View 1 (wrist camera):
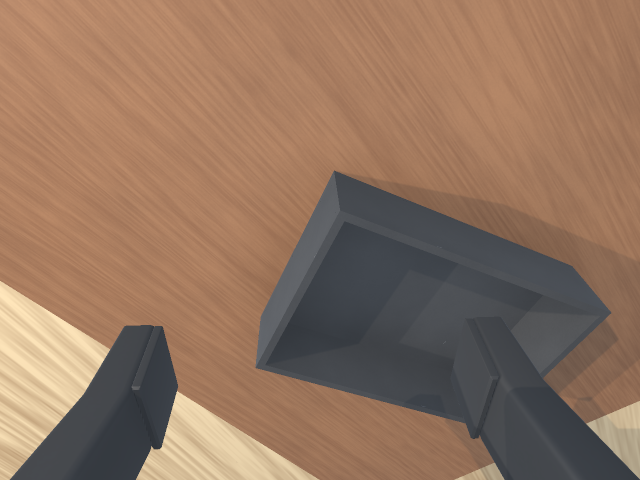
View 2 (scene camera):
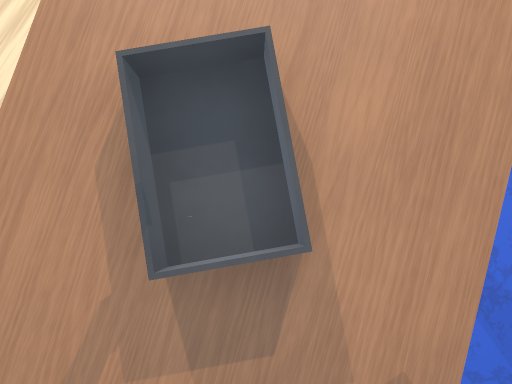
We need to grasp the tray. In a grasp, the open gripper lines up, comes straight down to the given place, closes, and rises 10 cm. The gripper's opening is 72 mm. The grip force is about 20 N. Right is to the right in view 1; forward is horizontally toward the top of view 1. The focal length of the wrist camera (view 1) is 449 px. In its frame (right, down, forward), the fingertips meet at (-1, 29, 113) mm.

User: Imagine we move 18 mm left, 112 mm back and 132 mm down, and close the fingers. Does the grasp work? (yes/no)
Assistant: no

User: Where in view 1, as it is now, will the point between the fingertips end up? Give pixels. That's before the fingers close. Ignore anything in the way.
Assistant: (281, 318)

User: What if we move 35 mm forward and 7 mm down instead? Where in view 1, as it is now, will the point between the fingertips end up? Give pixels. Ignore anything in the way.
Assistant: (313, 218)

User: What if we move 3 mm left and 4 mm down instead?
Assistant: (305, 342)

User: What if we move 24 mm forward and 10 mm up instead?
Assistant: (316, 309)

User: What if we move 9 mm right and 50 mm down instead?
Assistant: (336, 241)
